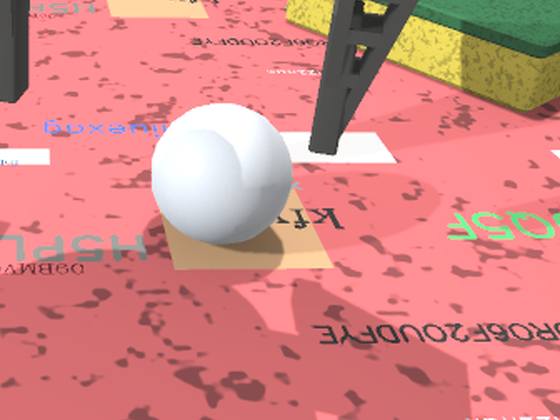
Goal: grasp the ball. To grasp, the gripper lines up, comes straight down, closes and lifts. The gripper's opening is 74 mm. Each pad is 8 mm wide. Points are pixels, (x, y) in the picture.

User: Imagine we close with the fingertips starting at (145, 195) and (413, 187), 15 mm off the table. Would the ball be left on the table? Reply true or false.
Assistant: false
